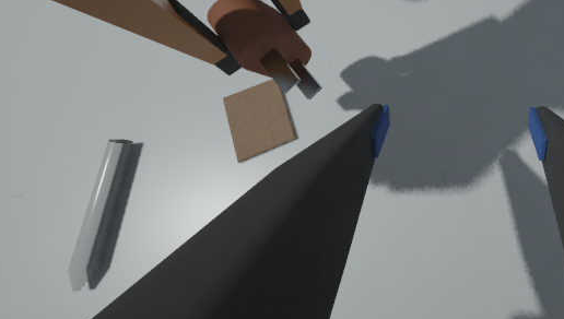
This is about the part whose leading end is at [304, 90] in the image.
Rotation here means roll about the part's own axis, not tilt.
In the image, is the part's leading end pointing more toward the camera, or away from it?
Toward
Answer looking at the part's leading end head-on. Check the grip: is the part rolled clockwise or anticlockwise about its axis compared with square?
Anticlockwise
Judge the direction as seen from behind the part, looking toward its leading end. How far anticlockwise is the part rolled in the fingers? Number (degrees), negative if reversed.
-16.3
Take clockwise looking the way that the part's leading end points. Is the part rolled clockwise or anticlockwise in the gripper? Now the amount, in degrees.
16.3 degrees clockwise
